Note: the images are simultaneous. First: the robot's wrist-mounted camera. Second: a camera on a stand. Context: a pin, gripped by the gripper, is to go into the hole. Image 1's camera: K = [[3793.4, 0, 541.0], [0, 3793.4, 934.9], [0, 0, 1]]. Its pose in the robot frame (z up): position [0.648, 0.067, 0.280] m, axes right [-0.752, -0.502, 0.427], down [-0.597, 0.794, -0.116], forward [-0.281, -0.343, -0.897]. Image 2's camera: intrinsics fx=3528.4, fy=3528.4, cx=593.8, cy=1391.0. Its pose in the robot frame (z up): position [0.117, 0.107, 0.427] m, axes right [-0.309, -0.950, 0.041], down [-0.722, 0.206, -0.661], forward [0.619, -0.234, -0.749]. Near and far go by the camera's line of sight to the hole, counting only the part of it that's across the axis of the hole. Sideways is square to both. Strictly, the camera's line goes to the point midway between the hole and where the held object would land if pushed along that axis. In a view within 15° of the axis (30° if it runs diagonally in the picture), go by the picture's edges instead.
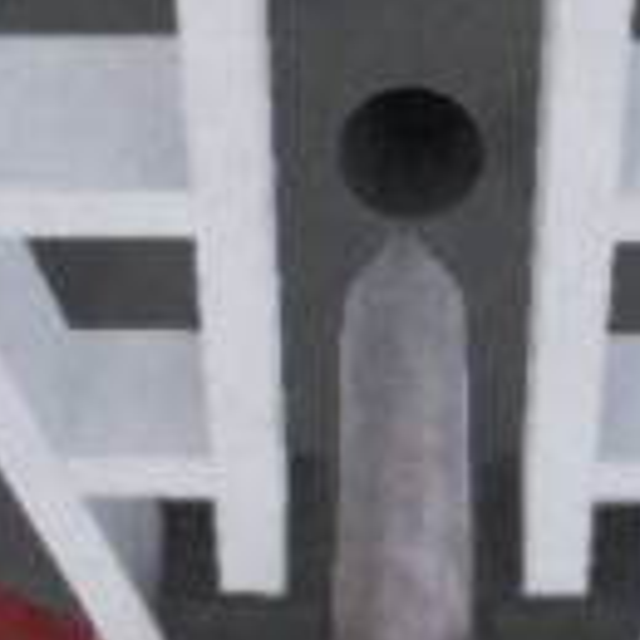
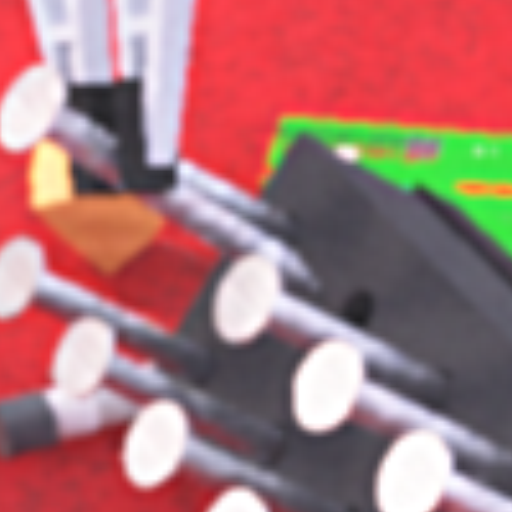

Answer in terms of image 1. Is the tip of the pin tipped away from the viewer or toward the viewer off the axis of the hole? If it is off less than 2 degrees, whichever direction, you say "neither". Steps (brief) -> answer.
Tip at (404, 235)
30 mm back along its center line: (404, 528)
If it were straight, that would be at (391, 569)
The difference has a component of 40.0 px toward the viewer
At about 18.87 px/mm, that's 40.0 / 18.87 = 2.1 mm
Its rear end leans asin(2.1 / 30) = 4° that way, so its tip points away from the viewer
So: Away
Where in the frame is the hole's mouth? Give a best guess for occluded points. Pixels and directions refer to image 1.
(410, 153)
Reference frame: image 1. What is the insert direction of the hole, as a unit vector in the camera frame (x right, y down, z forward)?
[-0.01, -0.64, 0.77]
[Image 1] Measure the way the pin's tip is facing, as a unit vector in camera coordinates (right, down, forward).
[-0.03, -0.58, 0.81]
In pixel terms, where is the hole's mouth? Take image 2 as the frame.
(357, 312)
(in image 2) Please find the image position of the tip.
(319, 293)
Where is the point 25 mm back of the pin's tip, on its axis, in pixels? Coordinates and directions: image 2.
(213, 225)
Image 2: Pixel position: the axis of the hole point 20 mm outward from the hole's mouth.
(271, 267)
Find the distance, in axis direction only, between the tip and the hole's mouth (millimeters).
8.7
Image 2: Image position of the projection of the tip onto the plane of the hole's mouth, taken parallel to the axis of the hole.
(356, 312)
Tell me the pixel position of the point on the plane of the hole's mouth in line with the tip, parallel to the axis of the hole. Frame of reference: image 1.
(407, 153)
